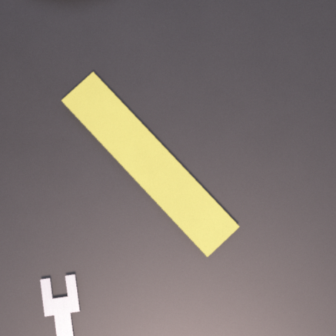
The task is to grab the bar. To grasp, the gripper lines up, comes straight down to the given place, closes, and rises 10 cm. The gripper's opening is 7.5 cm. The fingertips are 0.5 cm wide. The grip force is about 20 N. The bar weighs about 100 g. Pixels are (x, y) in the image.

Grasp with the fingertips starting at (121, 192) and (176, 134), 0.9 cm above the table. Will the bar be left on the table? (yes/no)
no
